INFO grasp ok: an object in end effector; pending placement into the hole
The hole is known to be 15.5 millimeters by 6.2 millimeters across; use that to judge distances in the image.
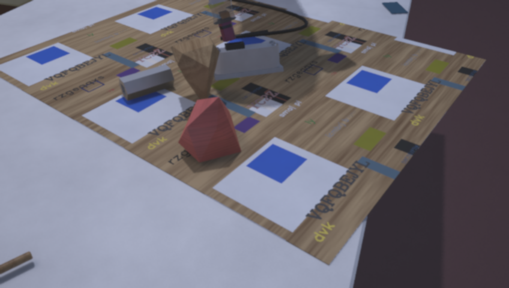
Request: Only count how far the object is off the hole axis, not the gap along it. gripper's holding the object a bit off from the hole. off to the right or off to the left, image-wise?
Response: to the left
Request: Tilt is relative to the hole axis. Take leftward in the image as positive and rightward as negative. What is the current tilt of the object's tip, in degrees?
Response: -9.5°
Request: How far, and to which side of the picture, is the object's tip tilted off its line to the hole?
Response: 9.5° to the right
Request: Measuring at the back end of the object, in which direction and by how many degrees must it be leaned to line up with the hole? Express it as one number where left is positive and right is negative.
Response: -9.5°
